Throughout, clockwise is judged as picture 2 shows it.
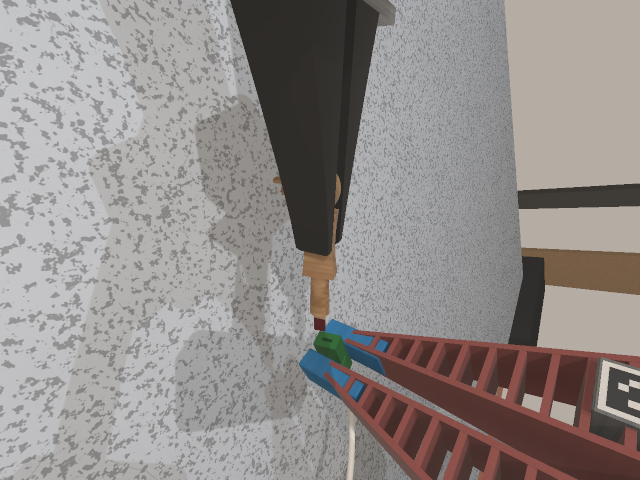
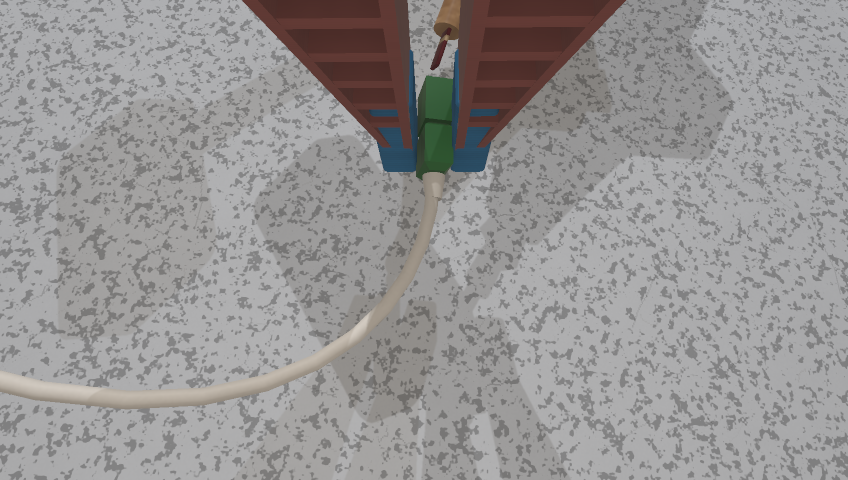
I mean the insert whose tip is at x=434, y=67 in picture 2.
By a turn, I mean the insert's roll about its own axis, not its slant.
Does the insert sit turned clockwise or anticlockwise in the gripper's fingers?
clockwise
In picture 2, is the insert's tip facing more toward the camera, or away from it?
toward
